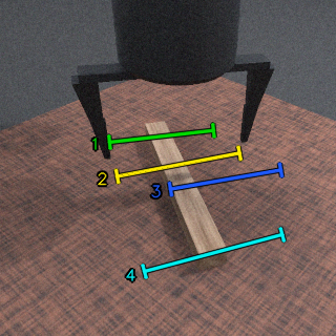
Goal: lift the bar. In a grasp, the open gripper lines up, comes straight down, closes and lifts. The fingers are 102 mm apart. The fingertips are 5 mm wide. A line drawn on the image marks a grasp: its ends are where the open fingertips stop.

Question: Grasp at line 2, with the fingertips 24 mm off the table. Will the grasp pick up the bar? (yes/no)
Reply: no
